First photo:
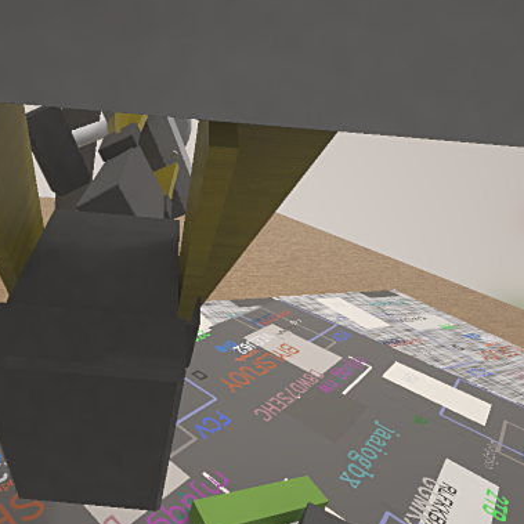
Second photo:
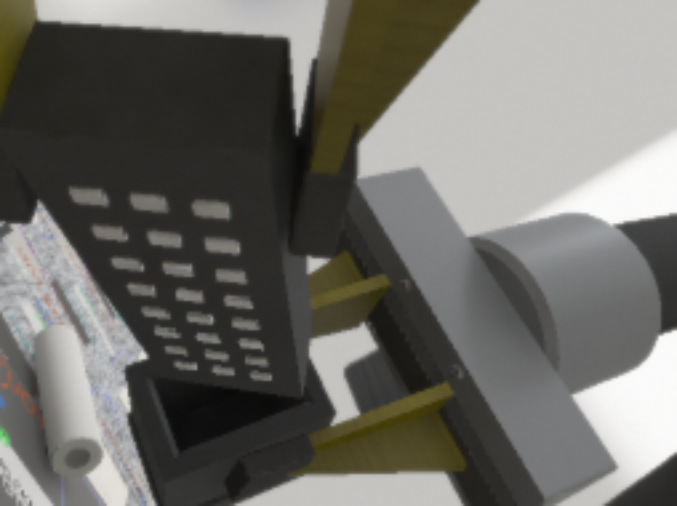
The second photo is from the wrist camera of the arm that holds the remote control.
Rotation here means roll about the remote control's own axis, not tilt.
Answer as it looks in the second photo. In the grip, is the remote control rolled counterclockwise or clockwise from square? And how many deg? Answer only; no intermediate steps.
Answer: clockwise, 4 degrees
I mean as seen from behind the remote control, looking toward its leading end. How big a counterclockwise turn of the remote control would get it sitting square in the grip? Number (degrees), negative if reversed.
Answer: 4
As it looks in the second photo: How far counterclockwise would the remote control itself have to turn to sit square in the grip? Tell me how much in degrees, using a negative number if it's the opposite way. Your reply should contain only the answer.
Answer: 4
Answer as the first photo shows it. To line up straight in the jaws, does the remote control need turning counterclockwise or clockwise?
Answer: clockwise
